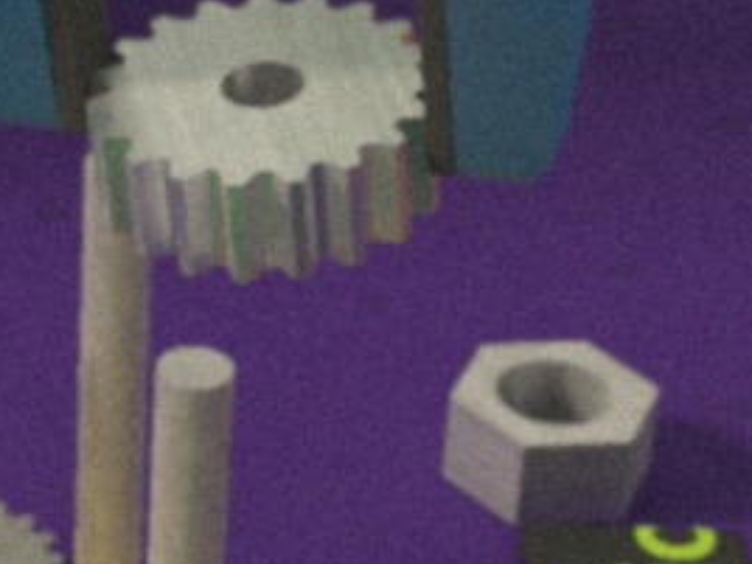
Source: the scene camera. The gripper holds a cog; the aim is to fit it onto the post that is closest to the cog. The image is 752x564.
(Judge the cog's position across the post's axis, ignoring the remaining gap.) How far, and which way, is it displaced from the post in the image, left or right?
4 mm right

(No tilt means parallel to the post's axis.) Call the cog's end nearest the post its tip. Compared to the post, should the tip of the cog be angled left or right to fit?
Left.

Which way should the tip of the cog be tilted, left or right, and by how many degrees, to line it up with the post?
Left, 7 degrees

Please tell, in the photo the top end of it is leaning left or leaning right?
left

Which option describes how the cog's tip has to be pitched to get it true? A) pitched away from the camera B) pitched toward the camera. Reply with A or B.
B

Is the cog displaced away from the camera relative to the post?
Yes

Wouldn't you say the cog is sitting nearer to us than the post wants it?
No

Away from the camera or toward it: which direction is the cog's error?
Away from the camera.
